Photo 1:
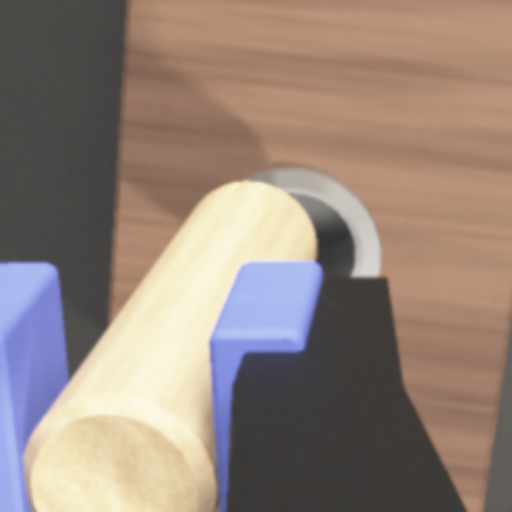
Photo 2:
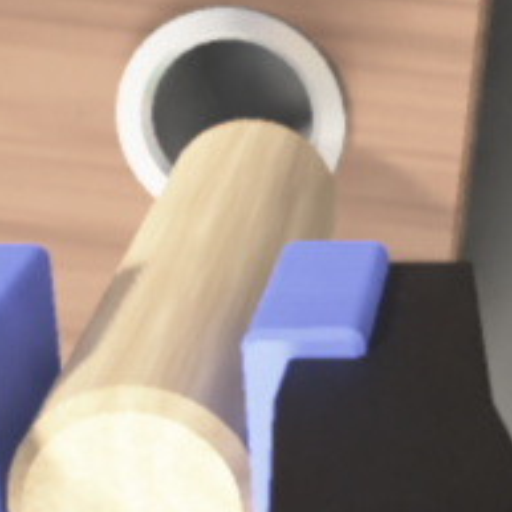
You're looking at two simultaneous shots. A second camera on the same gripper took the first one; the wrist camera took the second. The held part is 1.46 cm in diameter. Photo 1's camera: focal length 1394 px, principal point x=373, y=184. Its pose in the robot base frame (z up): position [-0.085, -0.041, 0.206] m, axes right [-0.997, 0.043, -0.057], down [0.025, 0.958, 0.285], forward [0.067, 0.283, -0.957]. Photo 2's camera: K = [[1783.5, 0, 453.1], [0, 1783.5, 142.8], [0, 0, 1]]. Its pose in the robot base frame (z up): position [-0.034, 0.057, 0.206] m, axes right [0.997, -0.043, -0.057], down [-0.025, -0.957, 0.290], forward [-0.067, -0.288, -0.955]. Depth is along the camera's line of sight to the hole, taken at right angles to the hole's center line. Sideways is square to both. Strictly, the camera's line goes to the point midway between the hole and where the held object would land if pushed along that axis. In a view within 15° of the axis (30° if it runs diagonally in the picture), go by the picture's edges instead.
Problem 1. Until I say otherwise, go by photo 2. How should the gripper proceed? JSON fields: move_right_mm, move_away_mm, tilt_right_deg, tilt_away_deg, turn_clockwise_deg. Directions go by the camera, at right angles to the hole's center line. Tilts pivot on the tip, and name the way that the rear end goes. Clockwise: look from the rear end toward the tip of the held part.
{"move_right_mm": -5.2, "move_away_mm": -2.2, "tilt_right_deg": -2, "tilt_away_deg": 1, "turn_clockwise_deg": 0}
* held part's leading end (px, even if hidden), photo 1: x=252, y=241
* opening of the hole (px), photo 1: x=292, y=255
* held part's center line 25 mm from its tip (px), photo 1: x=205, y=328
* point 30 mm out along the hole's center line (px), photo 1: x=257, y=358
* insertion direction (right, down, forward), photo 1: [0.06, -0.28, 0.96]
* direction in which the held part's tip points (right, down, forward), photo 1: [0.10, -0.29, 0.95]
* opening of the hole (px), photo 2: x=230, y=120
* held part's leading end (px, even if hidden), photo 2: x=254, y=197
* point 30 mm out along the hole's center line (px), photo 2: x=159, y=232
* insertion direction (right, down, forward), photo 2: [0.06, -0.29, 0.96]
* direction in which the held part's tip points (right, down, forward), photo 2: [0.02, -0.29, 0.96]
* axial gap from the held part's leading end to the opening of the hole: 8.3 mm
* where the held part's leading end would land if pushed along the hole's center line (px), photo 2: x=269, y=168
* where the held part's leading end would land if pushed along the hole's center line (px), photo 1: x=262, y=218
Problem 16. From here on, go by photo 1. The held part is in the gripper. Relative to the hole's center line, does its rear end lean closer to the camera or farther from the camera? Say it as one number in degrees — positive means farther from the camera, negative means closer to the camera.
1
